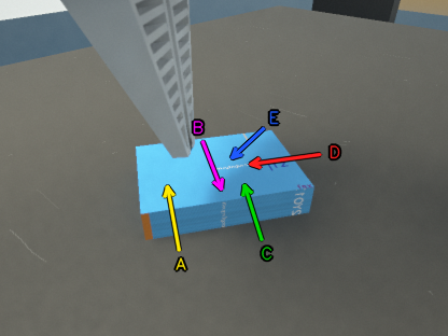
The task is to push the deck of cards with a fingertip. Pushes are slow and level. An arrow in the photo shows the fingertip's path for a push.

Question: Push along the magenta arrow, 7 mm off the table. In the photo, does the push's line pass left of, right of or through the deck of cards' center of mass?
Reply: Through it

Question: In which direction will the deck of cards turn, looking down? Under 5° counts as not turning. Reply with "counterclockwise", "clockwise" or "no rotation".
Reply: no rotation
